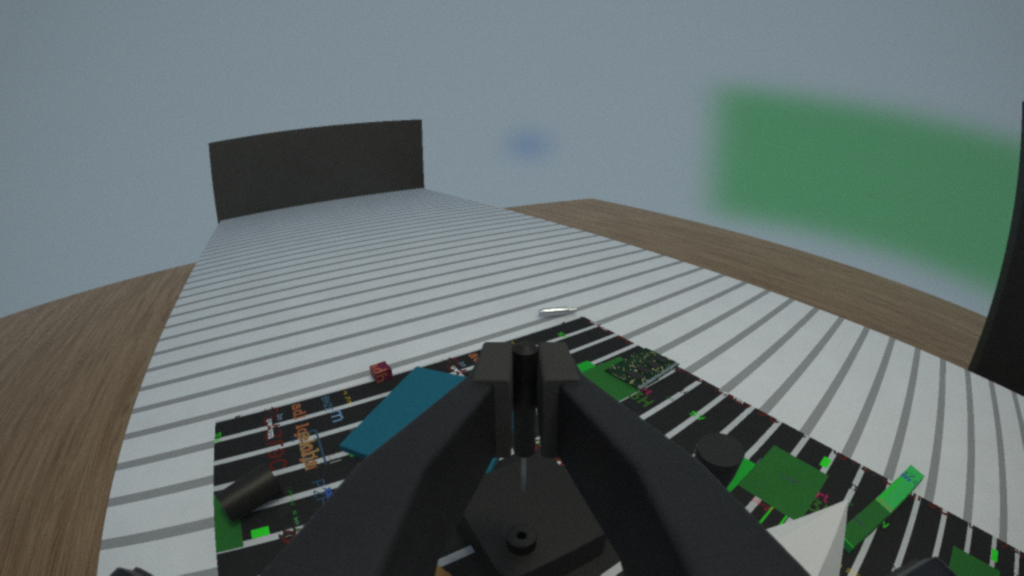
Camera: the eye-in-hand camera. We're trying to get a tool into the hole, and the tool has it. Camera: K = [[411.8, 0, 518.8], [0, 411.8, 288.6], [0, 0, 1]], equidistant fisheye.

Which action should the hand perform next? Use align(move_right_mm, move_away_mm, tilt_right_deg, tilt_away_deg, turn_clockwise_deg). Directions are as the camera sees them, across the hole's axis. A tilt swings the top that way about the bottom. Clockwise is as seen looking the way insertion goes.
align(-0.7, 0.2, 0, 0, 0)
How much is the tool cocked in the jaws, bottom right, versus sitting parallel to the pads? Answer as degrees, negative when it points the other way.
0
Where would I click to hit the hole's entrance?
(521, 535)
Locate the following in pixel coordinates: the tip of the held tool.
(523, 494)
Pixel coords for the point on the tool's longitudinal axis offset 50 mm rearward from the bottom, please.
(524, 403)
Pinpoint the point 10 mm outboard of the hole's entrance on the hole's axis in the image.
(521, 523)
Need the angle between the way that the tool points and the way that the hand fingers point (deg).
77°
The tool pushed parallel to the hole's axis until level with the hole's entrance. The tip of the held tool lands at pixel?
(523, 535)
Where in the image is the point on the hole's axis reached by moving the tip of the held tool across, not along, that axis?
(521, 493)
